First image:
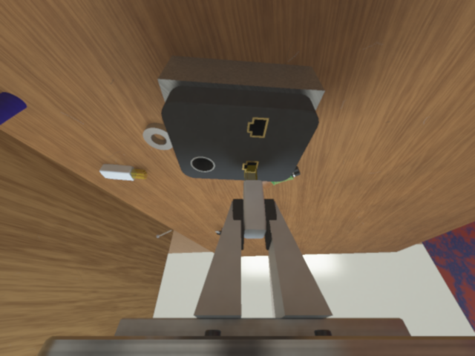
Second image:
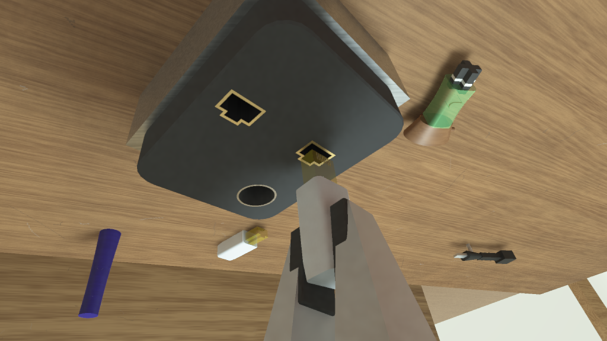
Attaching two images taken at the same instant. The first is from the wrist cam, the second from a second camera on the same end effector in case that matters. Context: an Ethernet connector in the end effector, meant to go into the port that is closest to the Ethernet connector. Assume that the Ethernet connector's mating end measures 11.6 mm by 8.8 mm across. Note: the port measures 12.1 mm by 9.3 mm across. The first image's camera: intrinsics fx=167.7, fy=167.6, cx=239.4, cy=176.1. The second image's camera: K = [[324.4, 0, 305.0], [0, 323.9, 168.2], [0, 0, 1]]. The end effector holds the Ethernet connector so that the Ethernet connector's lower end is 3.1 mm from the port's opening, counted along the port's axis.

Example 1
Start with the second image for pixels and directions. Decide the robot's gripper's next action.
Roll the Ethernet connector 3° clockwise, as seen from its back end. Then slide it straight in.

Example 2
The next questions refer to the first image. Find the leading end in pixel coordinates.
(251, 170)

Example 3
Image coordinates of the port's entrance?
(251, 167)

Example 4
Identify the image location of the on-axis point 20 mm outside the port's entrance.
(252, 189)

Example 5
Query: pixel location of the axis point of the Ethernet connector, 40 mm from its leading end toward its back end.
(253, 220)

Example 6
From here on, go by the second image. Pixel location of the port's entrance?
(315, 154)

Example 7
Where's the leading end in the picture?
(316, 159)

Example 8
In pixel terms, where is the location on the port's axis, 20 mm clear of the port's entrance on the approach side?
(323, 195)

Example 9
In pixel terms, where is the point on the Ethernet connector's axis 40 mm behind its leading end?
(332, 253)

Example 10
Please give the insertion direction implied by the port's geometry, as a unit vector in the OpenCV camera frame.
[-0.12, -0.78, 0.61]

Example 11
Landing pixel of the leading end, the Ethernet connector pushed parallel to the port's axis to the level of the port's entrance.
(315, 153)

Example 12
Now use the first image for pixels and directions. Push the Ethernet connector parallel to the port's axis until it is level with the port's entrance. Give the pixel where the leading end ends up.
(251, 167)
